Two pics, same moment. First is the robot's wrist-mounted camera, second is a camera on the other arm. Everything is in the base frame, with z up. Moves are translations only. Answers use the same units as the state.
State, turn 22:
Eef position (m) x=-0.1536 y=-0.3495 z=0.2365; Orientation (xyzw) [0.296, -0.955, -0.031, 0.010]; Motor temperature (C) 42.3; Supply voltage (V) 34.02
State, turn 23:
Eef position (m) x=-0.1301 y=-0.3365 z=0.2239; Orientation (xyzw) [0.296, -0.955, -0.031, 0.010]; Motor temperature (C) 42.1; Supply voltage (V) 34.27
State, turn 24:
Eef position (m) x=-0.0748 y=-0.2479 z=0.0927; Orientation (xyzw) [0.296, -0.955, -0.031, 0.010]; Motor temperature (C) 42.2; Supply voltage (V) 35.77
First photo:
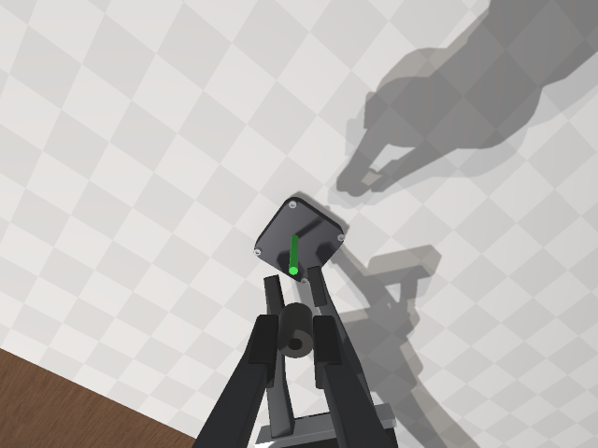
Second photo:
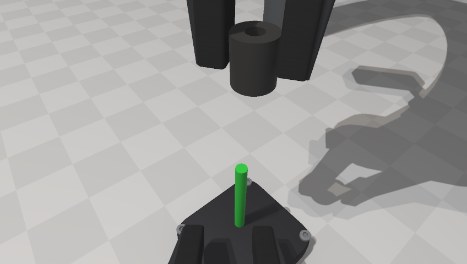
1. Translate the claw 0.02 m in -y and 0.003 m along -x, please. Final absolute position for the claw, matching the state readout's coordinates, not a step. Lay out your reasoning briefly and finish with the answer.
Now at x=-0.0748 y=-0.2479 z=0.0927
Move by x=-0.0030 y=-0.0200 z=0.0000
x: -0.0748 - 0.0030 = -0.0778
y: -0.2479 - 0.0200 = -0.2679
z: 0.0927 + 0.0000 = 0.0927
=> x=-0.0778 y=-0.2679 z=0.0927
